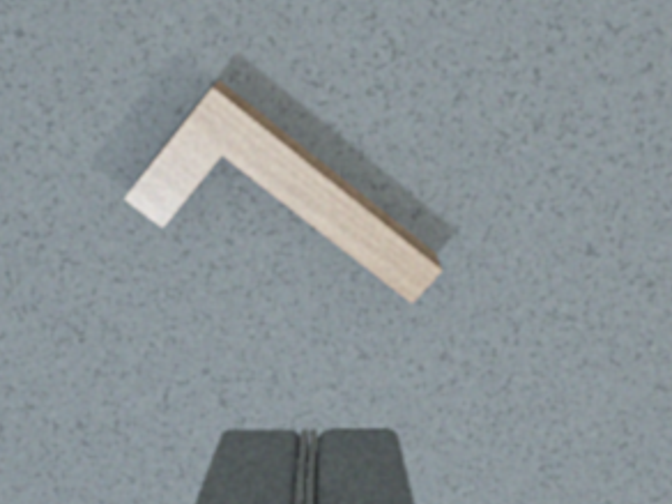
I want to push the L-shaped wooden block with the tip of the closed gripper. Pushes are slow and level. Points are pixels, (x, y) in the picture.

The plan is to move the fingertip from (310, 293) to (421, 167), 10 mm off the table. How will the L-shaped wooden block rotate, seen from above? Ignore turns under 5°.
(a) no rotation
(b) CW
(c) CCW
c
